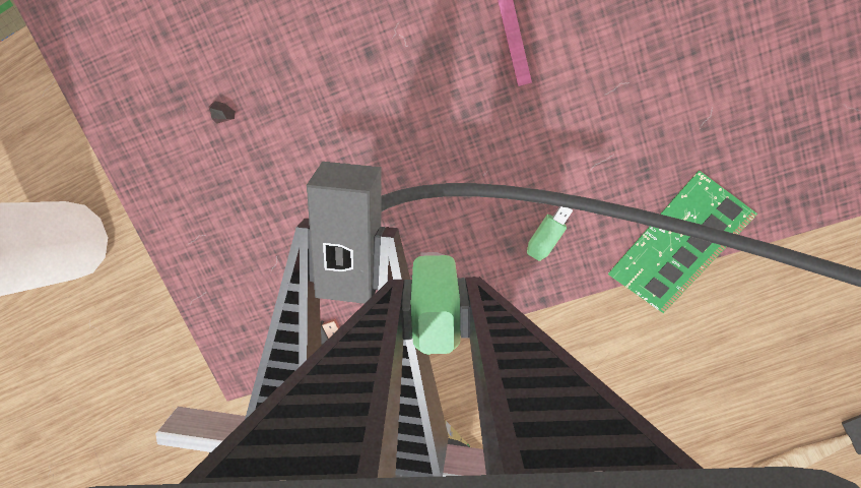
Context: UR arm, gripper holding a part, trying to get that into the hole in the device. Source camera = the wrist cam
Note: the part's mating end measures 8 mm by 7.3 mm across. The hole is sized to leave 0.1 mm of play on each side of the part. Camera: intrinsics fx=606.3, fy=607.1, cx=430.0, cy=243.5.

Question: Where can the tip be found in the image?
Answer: (434, 265)
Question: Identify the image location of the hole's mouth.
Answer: (338, 258)
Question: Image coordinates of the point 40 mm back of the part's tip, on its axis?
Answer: (436, 329)
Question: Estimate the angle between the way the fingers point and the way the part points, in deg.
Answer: 0°
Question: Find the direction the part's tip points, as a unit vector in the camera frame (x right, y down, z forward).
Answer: [-0.01, -0.32, 0.95]
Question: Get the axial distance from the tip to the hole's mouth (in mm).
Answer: 1.2 mm
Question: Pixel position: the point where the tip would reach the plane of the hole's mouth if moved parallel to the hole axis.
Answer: (434, 262)
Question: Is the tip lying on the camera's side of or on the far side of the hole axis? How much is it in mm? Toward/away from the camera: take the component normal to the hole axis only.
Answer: Camera's side, 9.9 mm
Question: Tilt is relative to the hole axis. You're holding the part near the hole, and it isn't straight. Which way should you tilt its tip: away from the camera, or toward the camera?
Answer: toward
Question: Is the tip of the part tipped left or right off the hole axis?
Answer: Left
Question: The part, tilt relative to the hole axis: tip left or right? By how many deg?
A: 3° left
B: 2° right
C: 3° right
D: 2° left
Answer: A
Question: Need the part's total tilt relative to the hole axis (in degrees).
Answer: 16°
